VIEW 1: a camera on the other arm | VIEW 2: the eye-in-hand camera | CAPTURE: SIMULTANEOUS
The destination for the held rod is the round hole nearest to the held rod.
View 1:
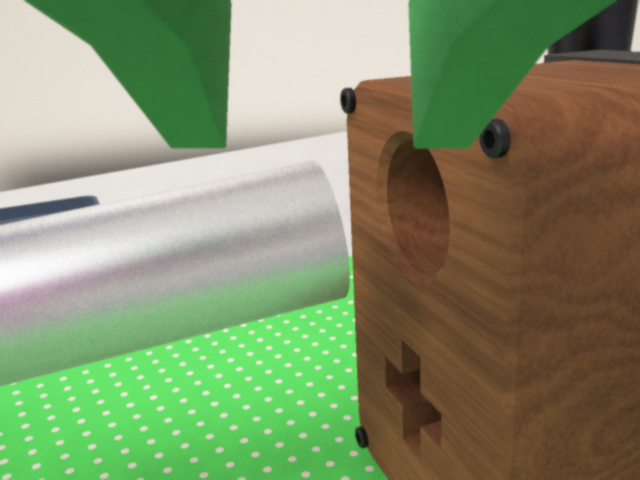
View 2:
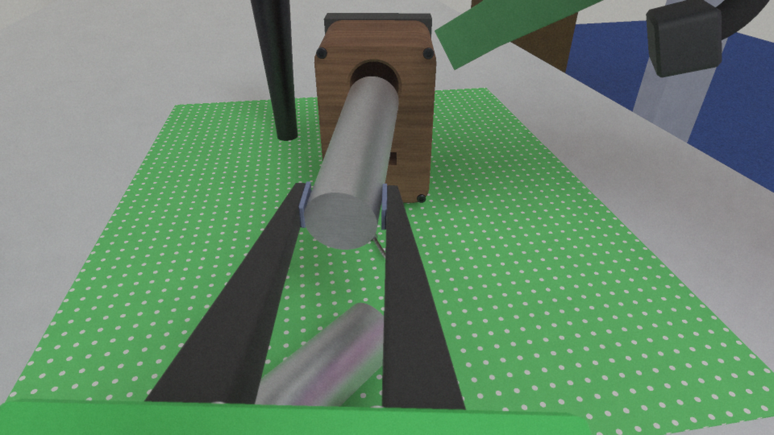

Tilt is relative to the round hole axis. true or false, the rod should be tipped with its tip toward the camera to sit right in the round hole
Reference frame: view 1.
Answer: false
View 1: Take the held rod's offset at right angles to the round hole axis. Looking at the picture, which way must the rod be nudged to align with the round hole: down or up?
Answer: Up
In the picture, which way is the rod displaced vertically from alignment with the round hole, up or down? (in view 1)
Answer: Down
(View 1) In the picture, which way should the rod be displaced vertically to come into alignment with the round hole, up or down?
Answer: Up
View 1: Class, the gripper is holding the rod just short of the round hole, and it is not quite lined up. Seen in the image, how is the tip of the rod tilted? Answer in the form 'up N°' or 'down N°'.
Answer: up 3.4°
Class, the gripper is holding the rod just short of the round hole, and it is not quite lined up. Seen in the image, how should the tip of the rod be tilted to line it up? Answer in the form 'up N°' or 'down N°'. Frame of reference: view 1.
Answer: down 3.4°
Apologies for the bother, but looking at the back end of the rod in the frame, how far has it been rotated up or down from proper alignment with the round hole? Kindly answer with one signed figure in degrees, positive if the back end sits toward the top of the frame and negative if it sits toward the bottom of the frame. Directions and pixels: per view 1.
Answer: -3.4°
